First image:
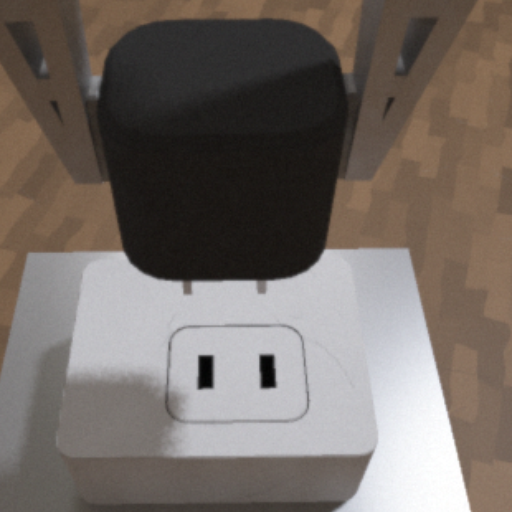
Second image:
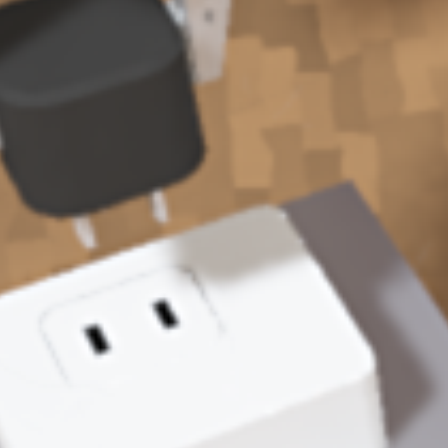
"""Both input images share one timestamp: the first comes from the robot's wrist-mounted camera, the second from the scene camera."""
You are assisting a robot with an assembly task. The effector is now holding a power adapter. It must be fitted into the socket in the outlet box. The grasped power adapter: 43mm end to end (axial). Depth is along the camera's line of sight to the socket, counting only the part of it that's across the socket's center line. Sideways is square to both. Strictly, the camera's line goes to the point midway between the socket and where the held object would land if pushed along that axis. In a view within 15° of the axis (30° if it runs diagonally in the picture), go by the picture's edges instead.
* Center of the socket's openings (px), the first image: x=236, y=371
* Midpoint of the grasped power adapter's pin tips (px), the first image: x=224, y=281
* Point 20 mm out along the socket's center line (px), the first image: x=237, y=316
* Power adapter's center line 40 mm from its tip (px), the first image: x=222, y=89
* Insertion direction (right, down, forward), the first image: [0.01, 0.61, 0.79]
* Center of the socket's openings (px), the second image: x=131, y=326
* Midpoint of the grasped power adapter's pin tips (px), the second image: x=121, y=224
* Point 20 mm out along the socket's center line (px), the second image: x=111, y=249
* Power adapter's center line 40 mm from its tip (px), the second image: x=76, y=44
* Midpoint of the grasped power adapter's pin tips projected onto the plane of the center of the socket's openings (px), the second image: x=148, y=331
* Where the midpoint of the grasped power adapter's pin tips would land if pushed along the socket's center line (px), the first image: x=225, y=361
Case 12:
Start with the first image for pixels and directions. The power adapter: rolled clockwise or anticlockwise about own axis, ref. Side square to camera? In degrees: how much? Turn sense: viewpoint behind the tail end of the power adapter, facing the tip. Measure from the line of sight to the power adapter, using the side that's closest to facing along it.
0°
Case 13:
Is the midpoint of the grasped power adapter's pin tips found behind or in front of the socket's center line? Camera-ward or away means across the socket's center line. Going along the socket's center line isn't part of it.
Behind
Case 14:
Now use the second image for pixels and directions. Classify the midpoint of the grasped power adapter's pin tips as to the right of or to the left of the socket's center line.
Right
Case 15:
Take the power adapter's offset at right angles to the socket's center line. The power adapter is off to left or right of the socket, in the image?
Right
